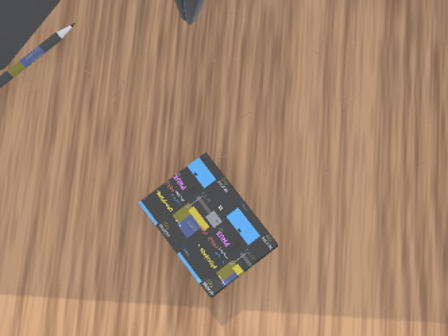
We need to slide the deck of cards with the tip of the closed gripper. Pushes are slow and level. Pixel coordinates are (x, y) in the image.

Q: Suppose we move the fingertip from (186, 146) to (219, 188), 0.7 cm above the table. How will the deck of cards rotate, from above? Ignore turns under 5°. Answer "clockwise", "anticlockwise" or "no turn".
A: clockwise
